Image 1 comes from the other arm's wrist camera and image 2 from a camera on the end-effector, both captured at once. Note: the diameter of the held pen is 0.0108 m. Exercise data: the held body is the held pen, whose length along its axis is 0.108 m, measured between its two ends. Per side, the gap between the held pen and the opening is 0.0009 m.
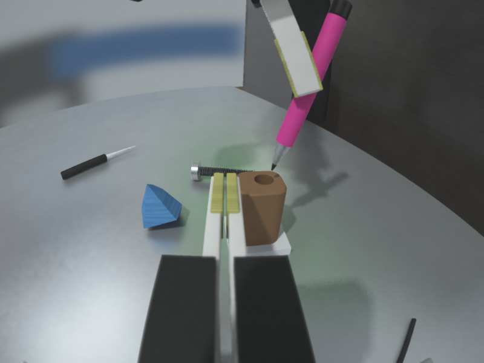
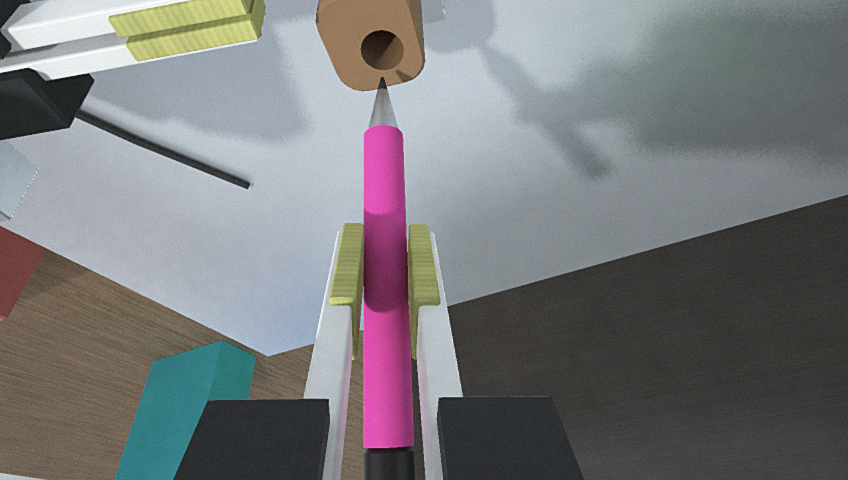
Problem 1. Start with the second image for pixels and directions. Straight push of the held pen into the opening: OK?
Not yet. Tilt the held pen's tail end 2 degrees to the left and 16 degrees toward the viewer, pivoting on its leading end. Shift the held pen 4 mm toward the viewer. Then slide it straight in.
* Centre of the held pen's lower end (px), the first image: (271, 170)
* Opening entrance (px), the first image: (264, 179)
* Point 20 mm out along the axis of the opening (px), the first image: (266, 150)
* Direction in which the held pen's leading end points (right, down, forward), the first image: [-0.31, 0.80, 0.52]
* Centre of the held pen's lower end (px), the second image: (382, 78)
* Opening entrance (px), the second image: (382, 50)
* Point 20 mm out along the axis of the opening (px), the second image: (381, 92)
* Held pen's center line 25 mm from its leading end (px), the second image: (383, 153)
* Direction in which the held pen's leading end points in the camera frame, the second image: [-0.04, -0.94, 0.35]
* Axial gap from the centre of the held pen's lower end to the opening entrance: 7 mm
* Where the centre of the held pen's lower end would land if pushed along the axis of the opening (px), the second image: (382, 64)
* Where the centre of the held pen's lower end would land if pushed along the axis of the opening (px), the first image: (270, 180)
